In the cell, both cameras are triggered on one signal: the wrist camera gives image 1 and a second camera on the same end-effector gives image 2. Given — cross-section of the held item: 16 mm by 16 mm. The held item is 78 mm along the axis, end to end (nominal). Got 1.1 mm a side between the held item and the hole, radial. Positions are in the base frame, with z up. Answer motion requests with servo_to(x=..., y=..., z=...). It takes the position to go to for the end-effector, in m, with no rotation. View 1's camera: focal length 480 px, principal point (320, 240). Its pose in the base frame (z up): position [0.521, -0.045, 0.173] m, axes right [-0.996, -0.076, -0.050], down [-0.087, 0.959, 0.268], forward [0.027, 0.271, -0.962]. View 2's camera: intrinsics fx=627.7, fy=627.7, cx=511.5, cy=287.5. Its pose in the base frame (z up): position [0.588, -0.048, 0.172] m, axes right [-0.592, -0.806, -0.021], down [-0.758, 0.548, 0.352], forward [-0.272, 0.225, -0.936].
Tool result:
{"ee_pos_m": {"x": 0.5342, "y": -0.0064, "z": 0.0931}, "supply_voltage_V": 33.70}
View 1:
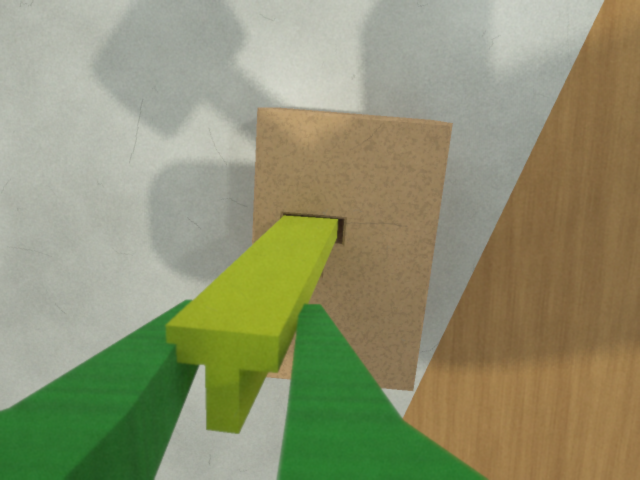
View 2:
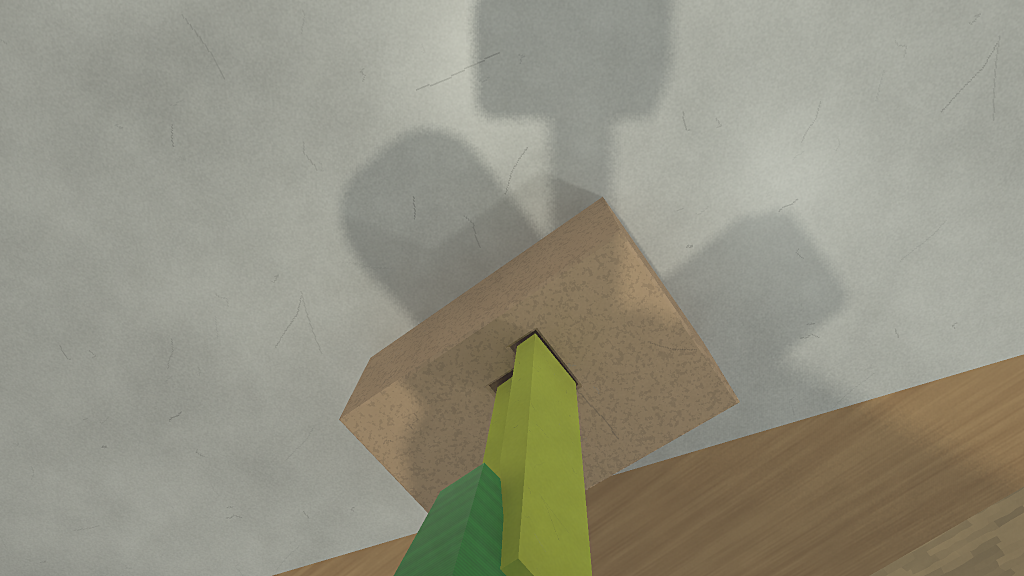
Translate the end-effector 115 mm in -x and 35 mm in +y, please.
servo_to(x=0.4192, y=0.0286, z=0.0931)
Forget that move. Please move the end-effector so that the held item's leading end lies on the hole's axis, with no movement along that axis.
servo_to(x=0.5337, y=-0.0054, z=0.0931)
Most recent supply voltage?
33.70 V
